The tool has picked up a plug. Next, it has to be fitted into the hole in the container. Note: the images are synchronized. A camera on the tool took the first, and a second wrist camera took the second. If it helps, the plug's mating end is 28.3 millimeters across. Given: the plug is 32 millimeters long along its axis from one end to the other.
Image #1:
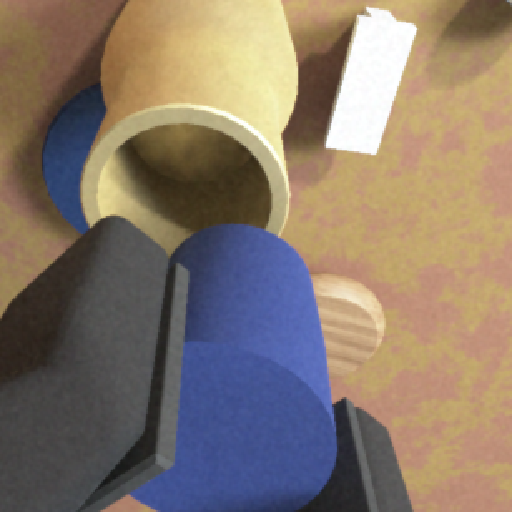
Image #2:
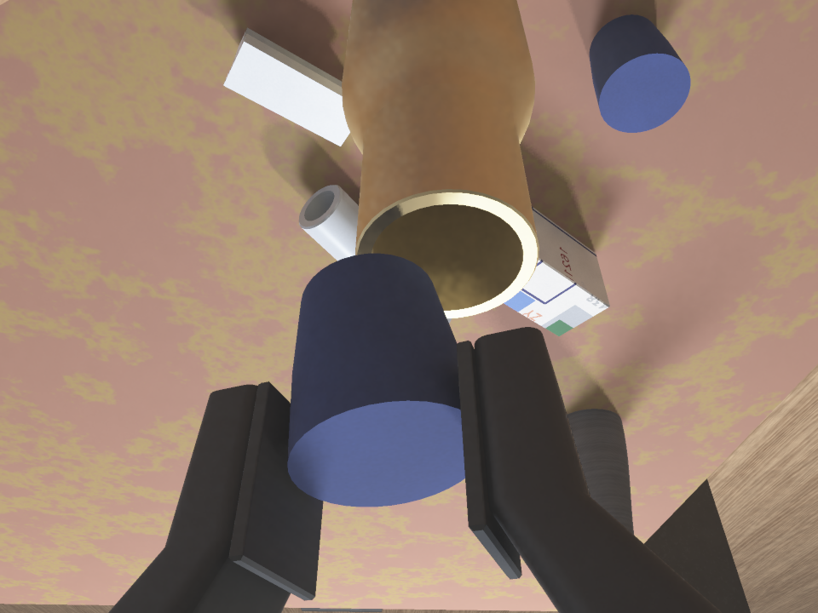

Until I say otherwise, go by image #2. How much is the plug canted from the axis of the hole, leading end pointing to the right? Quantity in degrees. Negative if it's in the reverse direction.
-8.0
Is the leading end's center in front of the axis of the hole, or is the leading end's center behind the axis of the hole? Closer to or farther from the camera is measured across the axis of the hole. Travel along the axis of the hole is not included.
Behind
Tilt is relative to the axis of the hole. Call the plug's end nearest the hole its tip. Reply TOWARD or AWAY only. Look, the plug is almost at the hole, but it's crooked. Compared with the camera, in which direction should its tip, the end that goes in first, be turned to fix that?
TOWARD
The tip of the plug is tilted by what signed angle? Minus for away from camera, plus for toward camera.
-3.4°
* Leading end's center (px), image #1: [236, 290]
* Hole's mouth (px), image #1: [184, 203]
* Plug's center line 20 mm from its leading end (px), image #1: [221, 371]
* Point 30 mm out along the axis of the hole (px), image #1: [169, 330]
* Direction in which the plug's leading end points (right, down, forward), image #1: [0.12, -0.46, 0.88]
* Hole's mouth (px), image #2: [446, 262]
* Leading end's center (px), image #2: [369, 303]
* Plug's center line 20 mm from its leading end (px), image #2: [380, 391]
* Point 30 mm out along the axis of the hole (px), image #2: [454, 399]
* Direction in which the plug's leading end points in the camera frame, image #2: [-0.14, -0.72, 0.68]
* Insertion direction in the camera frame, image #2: [0.00, -0.77, 0.64]
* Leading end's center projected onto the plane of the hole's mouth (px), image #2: [370, 273]
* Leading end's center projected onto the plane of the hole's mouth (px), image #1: [236, 262]
